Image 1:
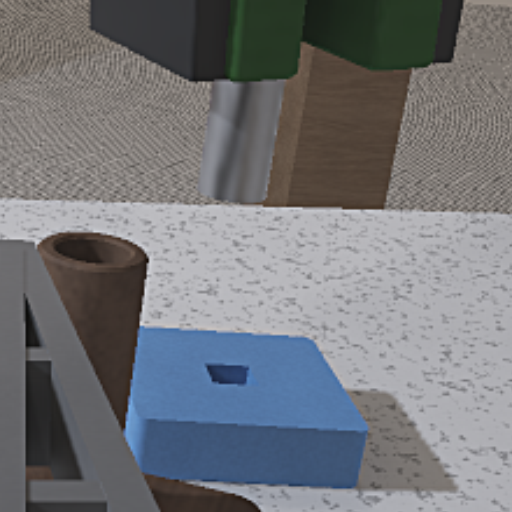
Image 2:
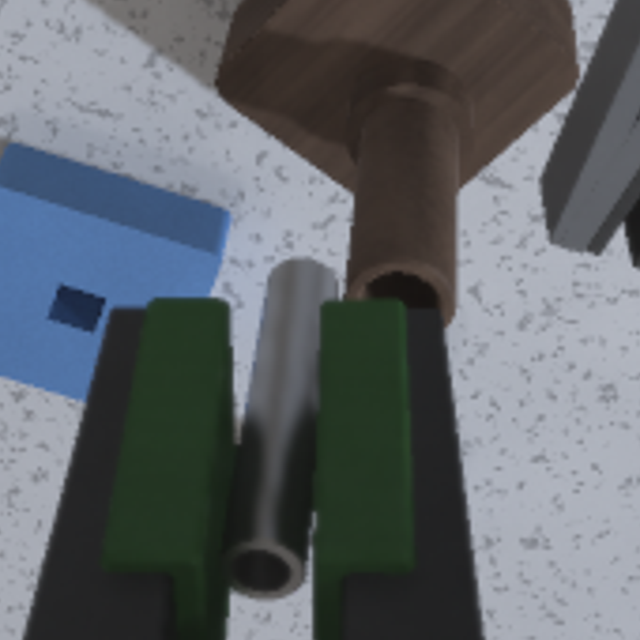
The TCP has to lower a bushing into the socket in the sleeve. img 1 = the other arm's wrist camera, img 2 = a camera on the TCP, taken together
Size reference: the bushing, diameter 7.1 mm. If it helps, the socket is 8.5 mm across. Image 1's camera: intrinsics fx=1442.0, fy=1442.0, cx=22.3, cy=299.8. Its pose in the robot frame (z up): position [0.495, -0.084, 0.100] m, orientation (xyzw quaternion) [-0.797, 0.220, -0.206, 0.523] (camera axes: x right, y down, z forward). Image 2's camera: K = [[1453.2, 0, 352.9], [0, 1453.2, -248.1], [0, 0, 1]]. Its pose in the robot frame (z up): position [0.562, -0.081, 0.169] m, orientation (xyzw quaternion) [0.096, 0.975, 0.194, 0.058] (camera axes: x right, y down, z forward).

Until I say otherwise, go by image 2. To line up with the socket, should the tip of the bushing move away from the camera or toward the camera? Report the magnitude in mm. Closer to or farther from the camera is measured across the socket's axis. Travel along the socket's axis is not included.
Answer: away, 10.5 mm

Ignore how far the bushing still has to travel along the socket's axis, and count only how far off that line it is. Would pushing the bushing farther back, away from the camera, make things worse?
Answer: No
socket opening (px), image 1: [93, 249]
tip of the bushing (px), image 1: [231, 192]
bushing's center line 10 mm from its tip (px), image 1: [246, 97]
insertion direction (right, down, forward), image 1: [-0.10, 0.92, 0.37]
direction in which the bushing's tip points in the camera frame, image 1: [-0.10, 0.92, 0.37]
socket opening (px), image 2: [399, 304]
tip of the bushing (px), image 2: [303, 286]
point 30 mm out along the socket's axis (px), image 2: [384, 554]
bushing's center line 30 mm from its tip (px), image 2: [263, 559]
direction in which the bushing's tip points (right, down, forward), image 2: [0.07, -0.39, 0.92]
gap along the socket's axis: 10.0 mm
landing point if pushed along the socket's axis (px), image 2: [313, 217]
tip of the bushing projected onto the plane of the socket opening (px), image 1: [217, 282]
